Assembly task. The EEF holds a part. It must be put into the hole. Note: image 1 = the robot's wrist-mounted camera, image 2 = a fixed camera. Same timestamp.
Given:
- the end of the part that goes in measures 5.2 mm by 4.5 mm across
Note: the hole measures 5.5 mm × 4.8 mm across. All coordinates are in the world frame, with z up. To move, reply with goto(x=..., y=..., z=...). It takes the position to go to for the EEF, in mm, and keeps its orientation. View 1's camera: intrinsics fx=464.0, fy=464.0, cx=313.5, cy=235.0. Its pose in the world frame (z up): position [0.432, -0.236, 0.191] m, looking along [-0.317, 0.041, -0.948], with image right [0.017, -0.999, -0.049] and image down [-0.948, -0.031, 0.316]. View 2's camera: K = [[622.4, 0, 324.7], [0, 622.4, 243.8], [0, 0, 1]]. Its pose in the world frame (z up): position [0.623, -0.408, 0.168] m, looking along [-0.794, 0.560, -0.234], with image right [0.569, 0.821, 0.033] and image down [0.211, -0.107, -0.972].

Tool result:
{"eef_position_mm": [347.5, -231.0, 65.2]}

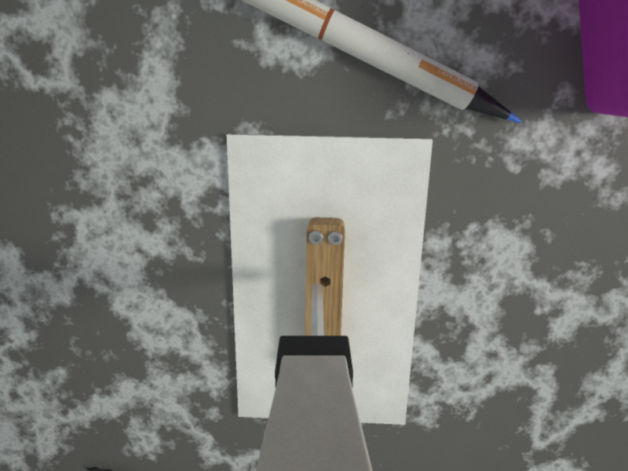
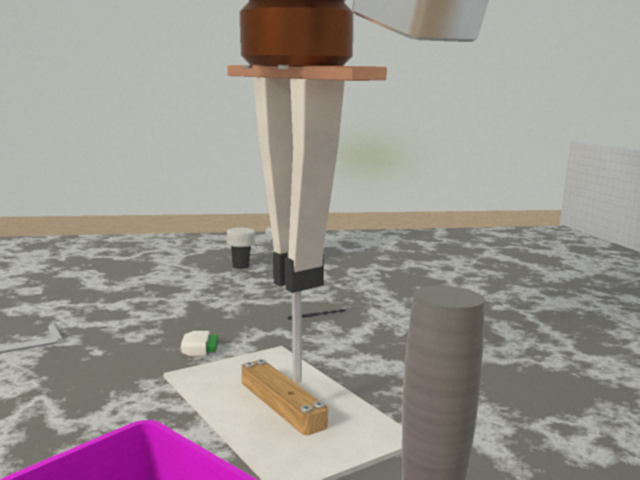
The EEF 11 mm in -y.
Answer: goto(x=347.5, y=-242.0, z=65.2)
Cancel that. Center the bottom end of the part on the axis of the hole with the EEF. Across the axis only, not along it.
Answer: goto(x=347.3, y=-234.4, z=65.2)
